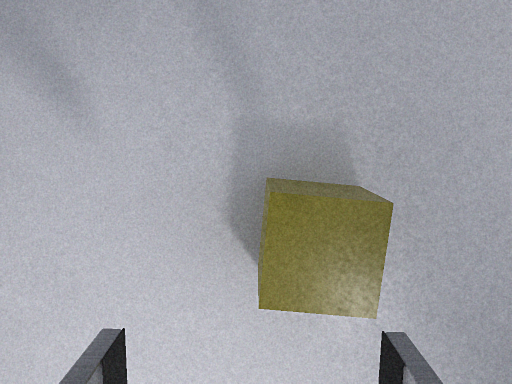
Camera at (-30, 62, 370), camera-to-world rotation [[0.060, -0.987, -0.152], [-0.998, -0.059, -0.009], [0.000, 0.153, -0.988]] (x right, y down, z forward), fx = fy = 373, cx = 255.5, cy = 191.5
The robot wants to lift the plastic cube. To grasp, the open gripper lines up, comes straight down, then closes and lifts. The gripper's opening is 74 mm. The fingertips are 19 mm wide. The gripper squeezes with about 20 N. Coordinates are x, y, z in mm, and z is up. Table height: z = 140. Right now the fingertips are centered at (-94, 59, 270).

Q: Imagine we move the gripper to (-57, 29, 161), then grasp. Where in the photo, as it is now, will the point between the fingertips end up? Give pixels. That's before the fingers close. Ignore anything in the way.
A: (311, 186)

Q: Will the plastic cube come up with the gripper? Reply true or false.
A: true

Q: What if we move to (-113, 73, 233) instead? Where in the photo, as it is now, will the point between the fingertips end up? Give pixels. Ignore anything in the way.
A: (215, 344)

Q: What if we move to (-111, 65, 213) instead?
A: (239, 317)

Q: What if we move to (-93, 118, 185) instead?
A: (140, 251)
